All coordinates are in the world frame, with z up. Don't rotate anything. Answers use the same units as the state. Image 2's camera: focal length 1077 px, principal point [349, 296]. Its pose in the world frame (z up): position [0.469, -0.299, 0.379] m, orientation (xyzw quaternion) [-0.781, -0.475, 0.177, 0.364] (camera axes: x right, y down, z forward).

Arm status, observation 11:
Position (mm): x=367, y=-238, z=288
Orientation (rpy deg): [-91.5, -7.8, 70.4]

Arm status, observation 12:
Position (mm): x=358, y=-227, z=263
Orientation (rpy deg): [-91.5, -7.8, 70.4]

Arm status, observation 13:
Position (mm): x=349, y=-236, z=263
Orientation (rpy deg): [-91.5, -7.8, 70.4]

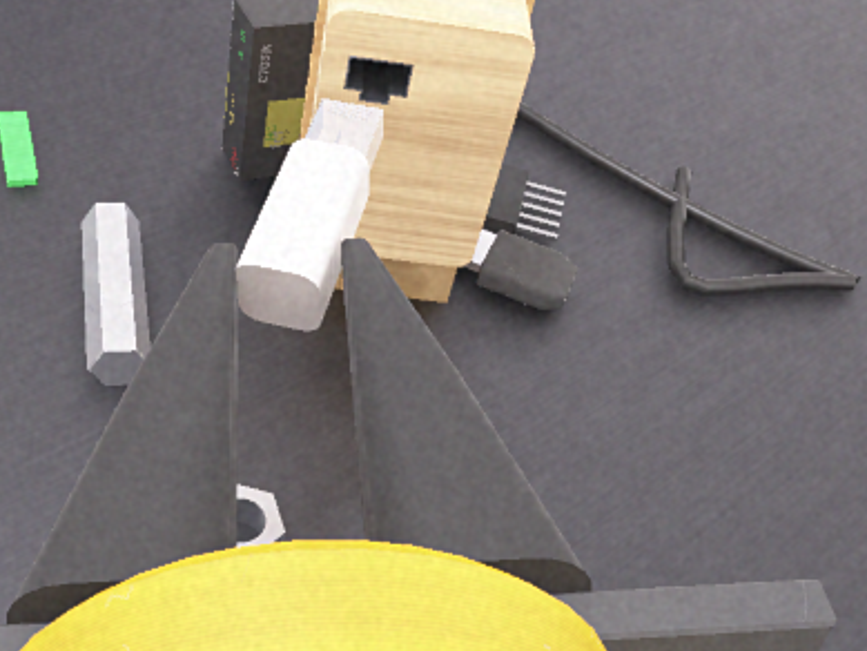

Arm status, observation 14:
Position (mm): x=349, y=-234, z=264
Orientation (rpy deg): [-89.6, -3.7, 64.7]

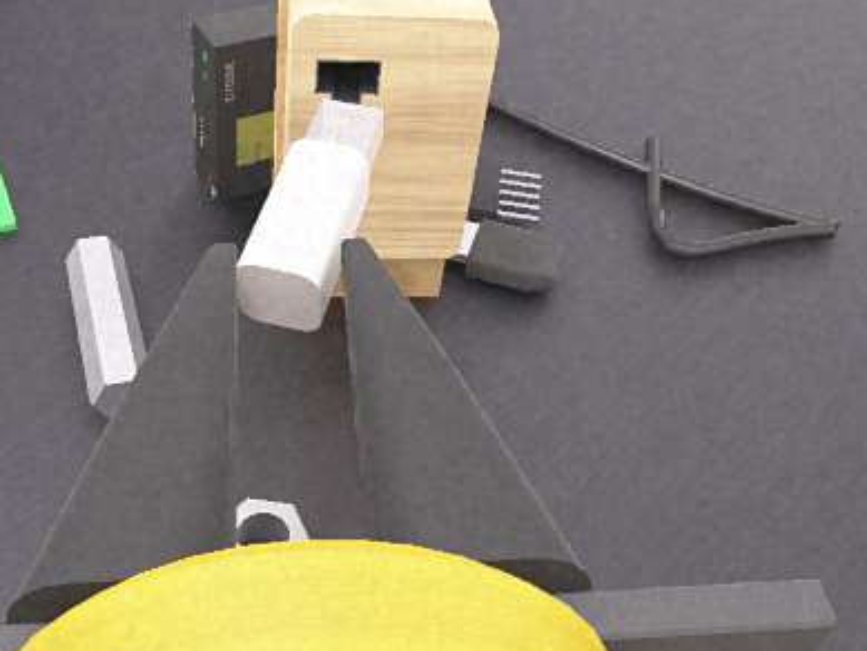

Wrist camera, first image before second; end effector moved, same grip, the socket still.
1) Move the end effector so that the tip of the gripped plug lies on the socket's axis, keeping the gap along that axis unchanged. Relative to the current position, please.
x=0, y=0, z=0
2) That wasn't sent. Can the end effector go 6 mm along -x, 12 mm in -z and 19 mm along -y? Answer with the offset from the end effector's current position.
x=-6, y=-19, z=-12
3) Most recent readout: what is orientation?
[-89.6, -3.7, 64.7]
